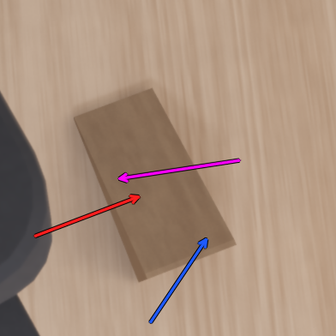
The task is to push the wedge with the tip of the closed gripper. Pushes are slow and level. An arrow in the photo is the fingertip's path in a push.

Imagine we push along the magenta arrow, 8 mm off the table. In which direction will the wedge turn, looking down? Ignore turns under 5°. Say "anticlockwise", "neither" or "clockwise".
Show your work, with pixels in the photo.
The push goes from [238, 160] to [119, 178].
In the photo, it goes mostly left.
The center of mass is at [157, 202].
The push's line passes above the center of mass.
Pushing left, above the center of mass, turns it counterclockwise.
Answer: anticlockwise
